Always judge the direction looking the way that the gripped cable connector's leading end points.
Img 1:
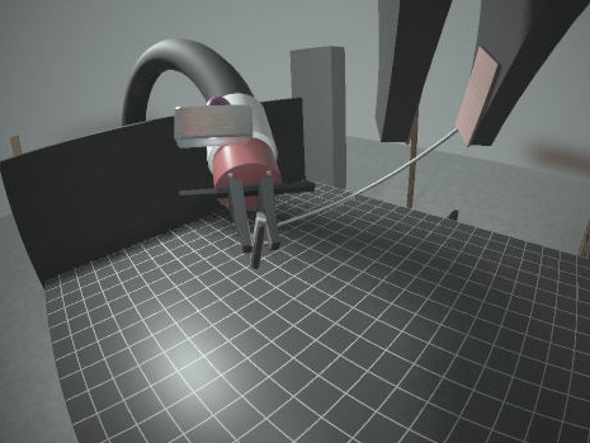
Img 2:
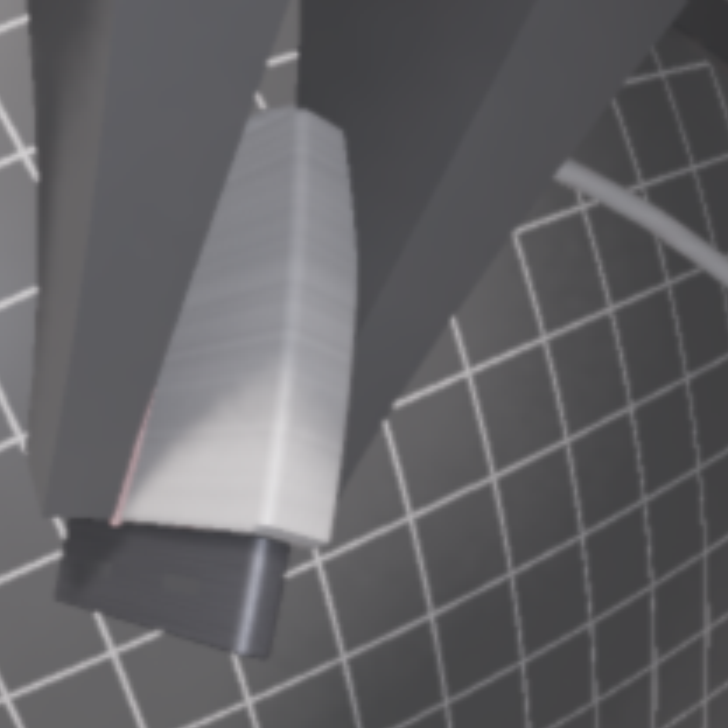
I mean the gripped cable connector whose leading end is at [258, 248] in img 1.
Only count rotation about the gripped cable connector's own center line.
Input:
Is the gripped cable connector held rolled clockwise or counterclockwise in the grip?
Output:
counterclockwise
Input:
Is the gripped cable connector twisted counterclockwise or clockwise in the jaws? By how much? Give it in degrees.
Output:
counterclockwise, 13°
